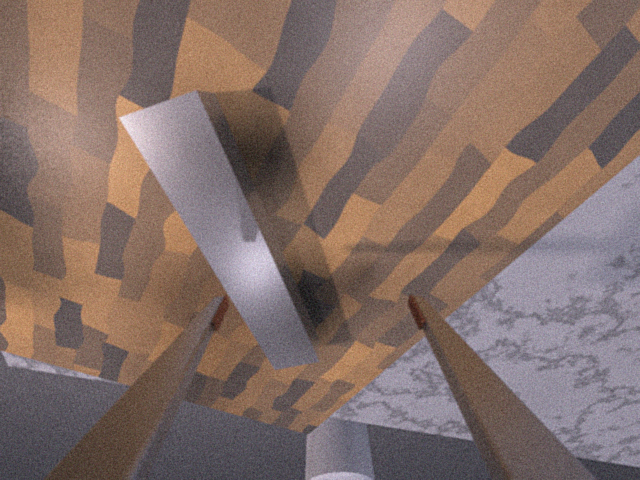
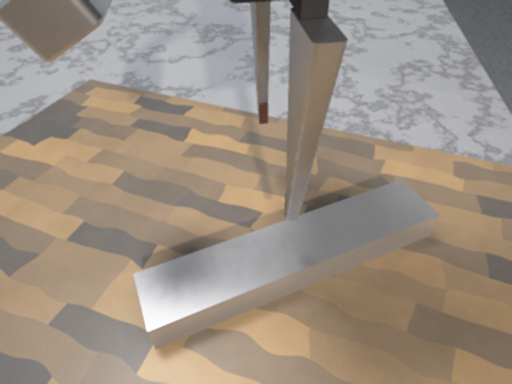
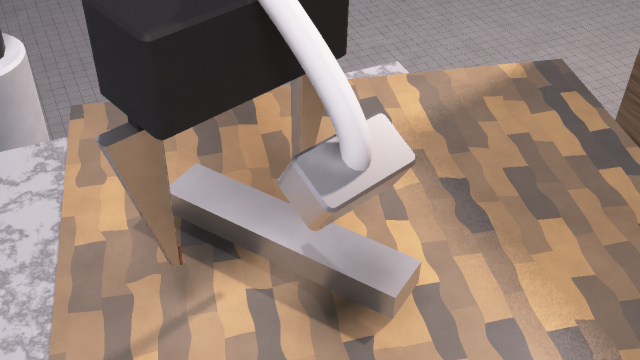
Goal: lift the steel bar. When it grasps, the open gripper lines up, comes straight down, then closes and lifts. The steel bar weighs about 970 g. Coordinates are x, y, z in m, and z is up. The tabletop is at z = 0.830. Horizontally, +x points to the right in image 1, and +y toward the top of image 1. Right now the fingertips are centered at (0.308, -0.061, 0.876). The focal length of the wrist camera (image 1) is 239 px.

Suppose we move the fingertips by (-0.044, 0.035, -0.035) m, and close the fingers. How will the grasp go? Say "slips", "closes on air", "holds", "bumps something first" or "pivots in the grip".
pivots in the grip
